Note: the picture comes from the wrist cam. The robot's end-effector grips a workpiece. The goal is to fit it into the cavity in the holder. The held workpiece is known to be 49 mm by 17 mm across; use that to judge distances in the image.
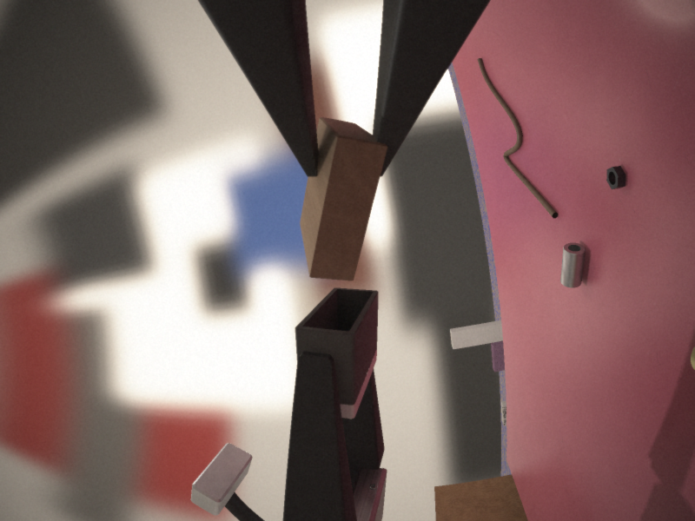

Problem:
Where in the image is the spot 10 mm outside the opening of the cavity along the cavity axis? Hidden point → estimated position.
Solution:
[342, 285]
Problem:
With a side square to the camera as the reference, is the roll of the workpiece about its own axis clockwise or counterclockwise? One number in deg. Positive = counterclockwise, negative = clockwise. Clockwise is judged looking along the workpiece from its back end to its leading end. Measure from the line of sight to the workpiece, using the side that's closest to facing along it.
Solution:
+12.8
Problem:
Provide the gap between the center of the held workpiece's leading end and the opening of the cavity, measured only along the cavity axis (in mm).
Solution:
25.8 mm
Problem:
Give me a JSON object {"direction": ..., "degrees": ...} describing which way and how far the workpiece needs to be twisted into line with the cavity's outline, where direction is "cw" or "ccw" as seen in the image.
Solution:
{"direction": "cw", "degrees": 26.9}
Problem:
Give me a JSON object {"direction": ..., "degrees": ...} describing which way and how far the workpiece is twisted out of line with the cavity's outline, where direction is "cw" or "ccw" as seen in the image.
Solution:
{"direction": "ccw", "degrees": 26.9}
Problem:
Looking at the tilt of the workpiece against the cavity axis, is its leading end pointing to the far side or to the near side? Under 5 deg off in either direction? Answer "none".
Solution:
Far side
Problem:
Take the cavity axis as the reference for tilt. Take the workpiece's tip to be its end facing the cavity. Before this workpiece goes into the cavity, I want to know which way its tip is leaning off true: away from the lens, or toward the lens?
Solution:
Away from the lens
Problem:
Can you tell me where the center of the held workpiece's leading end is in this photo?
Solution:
[322, 249]
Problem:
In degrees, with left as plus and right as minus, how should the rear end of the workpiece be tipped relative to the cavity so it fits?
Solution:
+11.6°
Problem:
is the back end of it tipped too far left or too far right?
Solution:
right
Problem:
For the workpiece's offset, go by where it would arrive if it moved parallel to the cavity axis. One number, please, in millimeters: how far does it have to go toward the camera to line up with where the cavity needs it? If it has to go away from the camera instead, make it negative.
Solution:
+2.1 mm
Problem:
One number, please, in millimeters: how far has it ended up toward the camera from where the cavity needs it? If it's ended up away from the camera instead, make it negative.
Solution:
-2.1 mm
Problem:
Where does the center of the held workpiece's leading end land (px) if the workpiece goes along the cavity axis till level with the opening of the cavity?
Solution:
[324, 305]
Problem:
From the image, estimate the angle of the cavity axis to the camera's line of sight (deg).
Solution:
70.0 deg
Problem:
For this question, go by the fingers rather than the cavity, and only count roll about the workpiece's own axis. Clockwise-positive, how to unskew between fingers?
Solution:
+10.7°
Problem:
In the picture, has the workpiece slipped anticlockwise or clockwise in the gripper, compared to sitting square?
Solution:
anticlockwise
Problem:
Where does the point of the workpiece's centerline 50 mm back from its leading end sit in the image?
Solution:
[346, 136]
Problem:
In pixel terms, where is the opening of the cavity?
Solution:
[342, 306]
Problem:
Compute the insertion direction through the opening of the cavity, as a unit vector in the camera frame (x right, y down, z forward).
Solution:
[0.00, 0.98, 0.22]
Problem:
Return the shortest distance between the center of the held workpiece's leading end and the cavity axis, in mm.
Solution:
8.4 mm
